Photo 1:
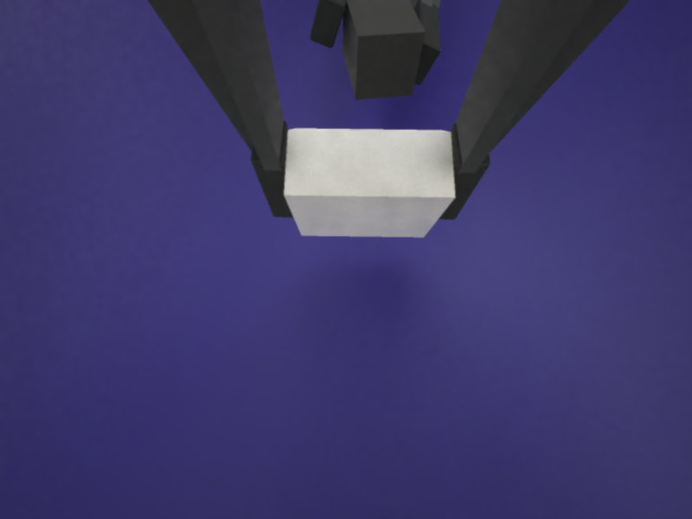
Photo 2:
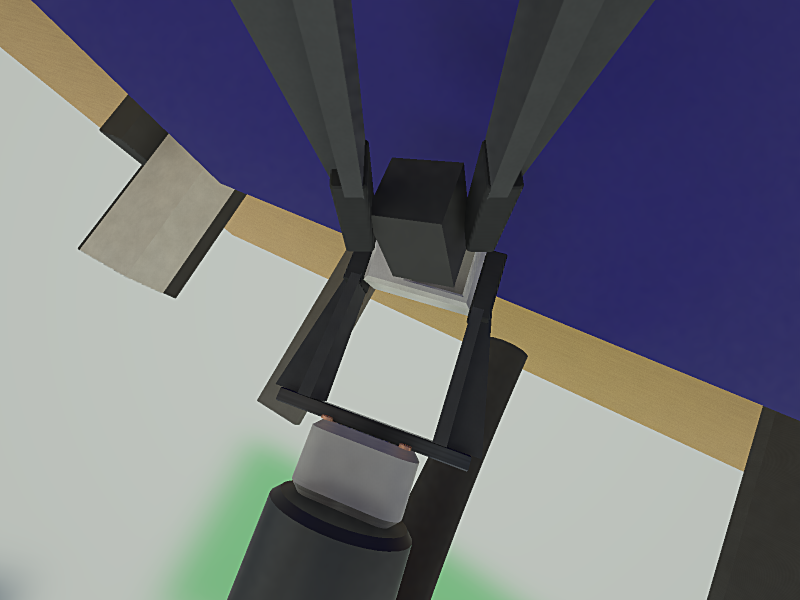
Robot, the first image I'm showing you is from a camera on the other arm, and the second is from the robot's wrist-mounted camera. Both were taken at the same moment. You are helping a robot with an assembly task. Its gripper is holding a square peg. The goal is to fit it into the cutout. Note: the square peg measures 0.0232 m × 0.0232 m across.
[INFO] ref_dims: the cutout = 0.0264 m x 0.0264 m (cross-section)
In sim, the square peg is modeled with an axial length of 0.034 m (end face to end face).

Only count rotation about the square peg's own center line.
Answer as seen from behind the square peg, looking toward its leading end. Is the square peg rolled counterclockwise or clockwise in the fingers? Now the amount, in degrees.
Clockwise, 19 deg
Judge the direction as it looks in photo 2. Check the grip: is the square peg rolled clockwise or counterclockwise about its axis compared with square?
Clockwise
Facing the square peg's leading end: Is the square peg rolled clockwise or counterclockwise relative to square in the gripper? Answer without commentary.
Counterclockwise
